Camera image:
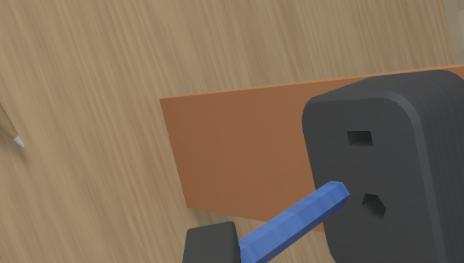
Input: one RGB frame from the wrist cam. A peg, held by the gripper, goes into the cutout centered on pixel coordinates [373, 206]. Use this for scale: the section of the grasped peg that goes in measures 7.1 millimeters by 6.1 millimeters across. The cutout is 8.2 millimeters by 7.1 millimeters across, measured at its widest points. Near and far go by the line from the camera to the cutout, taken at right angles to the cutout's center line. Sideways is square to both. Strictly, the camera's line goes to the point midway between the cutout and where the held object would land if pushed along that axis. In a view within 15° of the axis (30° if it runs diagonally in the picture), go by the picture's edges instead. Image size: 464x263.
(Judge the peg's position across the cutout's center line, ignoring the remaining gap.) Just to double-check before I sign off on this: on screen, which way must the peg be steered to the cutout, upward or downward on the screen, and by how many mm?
Downward, 7.4 mm
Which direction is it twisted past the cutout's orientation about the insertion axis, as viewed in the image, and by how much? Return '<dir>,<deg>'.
clockwise,6
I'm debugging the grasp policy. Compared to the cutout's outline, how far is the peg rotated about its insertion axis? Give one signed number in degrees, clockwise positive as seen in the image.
6°
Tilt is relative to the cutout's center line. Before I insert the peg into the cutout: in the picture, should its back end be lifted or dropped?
Lifted
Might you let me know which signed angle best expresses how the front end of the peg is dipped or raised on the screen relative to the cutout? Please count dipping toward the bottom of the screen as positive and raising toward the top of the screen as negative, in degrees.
-5°
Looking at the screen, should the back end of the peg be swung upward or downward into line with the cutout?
upward
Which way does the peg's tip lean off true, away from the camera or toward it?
Away
